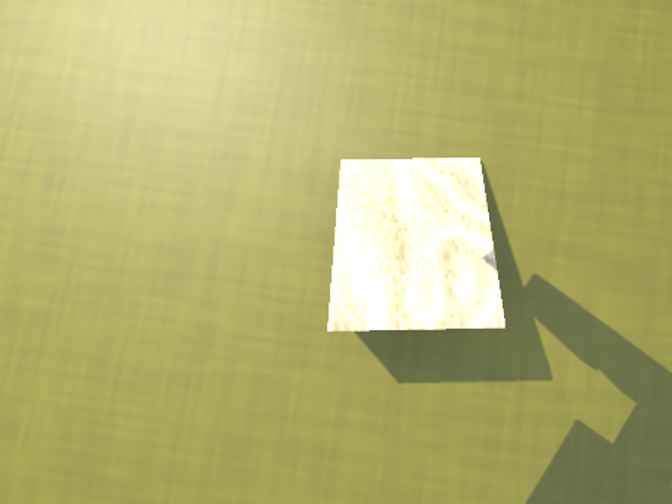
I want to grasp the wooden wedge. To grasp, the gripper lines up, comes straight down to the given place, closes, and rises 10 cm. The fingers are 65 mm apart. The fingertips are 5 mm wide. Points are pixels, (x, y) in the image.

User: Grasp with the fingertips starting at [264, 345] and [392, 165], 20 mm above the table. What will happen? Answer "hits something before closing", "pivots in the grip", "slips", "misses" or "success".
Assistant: slips
